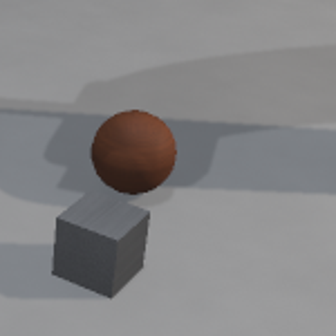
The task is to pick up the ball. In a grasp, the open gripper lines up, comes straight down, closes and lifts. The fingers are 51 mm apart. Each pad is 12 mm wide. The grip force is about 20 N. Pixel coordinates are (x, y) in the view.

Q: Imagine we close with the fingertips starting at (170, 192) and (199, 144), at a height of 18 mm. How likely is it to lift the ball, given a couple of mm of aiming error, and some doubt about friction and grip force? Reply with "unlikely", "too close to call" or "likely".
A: unlikely
